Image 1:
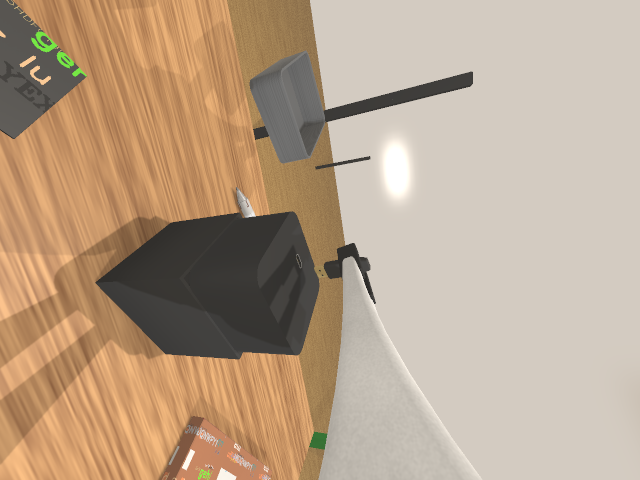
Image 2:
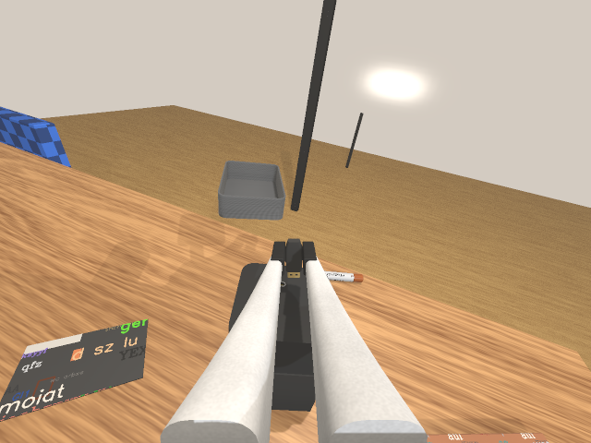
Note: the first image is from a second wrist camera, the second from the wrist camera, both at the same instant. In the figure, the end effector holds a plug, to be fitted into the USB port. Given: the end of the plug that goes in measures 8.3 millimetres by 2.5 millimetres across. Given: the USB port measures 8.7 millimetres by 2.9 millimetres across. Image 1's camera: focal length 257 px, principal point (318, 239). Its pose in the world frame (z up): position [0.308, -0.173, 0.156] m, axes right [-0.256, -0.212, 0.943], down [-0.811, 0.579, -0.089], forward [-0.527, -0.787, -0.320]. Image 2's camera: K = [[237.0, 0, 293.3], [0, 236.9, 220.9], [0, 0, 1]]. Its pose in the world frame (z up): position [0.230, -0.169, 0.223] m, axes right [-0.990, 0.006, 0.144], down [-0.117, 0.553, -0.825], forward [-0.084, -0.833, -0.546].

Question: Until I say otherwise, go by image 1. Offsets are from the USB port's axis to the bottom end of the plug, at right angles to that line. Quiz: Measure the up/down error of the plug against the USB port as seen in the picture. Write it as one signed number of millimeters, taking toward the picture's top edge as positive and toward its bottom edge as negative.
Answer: -7 mm

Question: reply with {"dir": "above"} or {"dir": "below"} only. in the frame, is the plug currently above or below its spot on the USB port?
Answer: {"dir": "below"}

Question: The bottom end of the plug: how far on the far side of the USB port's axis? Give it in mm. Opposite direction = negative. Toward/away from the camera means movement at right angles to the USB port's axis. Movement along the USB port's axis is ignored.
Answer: 6

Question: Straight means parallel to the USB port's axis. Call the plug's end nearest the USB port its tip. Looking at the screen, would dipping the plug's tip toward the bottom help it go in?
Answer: No

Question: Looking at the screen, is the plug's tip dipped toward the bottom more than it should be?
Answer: Yes

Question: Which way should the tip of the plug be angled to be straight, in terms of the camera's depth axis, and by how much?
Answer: Toward the camera, 6°

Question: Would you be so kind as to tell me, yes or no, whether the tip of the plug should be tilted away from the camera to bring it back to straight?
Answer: No
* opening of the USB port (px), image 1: (299, 261)
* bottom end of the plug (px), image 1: (316, 272)
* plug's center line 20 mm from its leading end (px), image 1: (348, 267)
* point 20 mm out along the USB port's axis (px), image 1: (331, 258)
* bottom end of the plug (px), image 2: (293, 276)
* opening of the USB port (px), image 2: (278, 283)
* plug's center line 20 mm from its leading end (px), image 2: (293, 254)
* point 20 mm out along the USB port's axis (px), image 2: (282, 262)
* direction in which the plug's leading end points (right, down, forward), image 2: [0.00, 0.83, 0.56]
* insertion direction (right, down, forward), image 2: [-0.14, 0.83, 0.55]
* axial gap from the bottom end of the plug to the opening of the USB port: 8 mm
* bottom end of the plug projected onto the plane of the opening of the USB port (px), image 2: (292, 285)
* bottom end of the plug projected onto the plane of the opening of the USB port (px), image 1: (303, 273)
